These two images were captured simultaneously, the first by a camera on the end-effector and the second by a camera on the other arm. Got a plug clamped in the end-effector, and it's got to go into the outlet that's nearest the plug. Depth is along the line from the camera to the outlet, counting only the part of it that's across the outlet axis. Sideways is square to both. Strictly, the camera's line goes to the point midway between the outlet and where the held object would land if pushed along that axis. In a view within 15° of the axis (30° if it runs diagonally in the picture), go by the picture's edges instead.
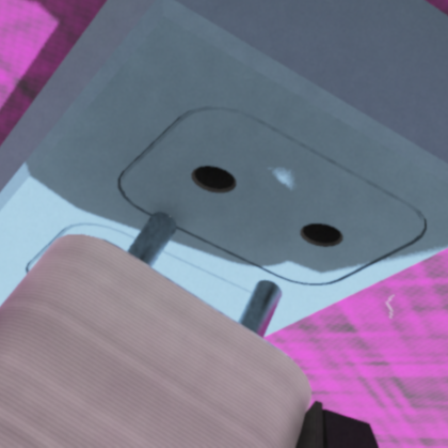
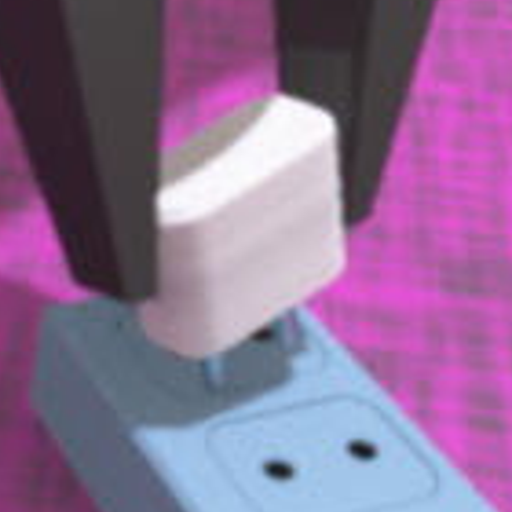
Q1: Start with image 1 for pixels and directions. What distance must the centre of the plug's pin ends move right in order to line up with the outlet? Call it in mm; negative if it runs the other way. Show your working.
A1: Tip at [217, 255], outlet at [269, 208]
Gap along the axis ≈ 3.2 mm
Pushed straight in, it lands at [221, 237]
Its miss has a component of 40.1 px left
Scale that way ≈ 6.67 px/mm
Offset = 40.1 / 6.67 = 6.0 mm
=> 6.0
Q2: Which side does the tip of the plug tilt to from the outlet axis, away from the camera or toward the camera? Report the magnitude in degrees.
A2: 16° away
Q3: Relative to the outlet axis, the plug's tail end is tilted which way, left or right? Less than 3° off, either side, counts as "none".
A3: Left
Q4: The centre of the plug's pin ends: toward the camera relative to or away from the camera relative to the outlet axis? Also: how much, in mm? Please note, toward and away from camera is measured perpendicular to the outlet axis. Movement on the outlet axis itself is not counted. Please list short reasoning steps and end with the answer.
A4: Image 1: tip at [217, 255], outlet at [269, 208]
Image 2: tip at [251, 364], outlet at [221, 340]
Let g be the gap along the axis, d the offset away from image 1's camera, and s the offset to the right in image 1
s ≈ -6.0 mm
In image 1 it looks 8.5 mm out along the axis: 0.84 g + 0.54 d + 0.02 s = 8.5
In image 2 it looks 7.3 mm across the axis (right is positive): 0.9 d + 0.44 s = 7.3
Solving: g = 3.2 mm, d = 11.0 mm
=> 11.0 mm away
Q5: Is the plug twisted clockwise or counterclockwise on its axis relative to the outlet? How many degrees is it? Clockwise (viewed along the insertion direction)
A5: 11° counterclockwise
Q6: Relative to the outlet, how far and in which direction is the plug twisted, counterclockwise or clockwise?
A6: It's twisted 11° counterclockwise.
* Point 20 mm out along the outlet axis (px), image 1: [243, 337]
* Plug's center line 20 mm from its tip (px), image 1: [161, 353]
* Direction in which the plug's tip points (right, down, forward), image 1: [0.31, -0.53, 0.79]
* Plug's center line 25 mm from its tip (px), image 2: [237, 265]
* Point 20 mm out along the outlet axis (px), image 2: [242, 262]
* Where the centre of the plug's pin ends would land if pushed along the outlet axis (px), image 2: [248, 376]
